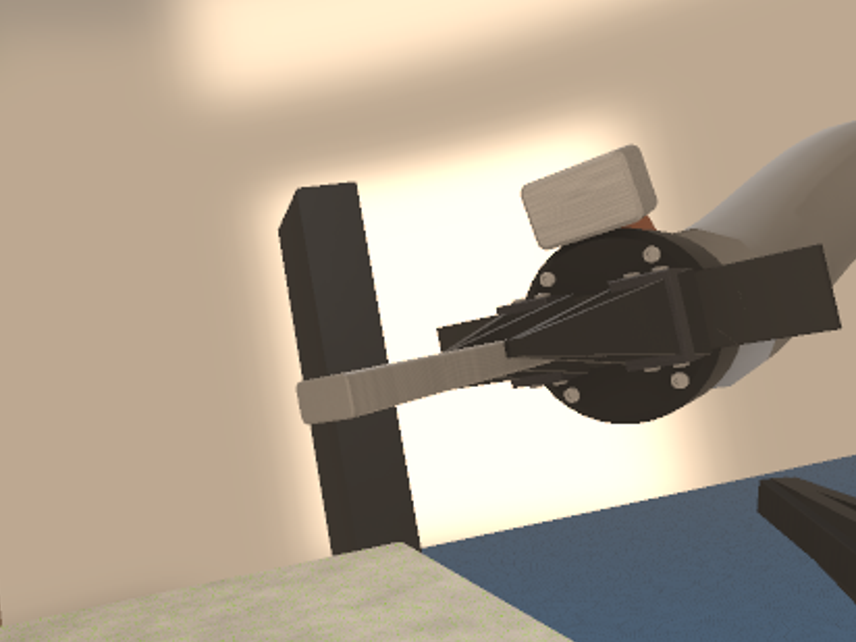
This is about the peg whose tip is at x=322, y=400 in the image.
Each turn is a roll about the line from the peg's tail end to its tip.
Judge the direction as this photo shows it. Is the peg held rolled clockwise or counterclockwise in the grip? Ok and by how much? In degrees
0 degrees
